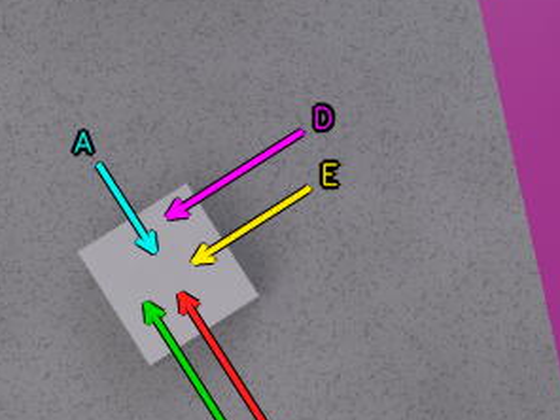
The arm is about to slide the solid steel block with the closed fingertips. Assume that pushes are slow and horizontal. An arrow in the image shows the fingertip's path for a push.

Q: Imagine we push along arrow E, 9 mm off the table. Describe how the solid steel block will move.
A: It slides along with almost no turn.
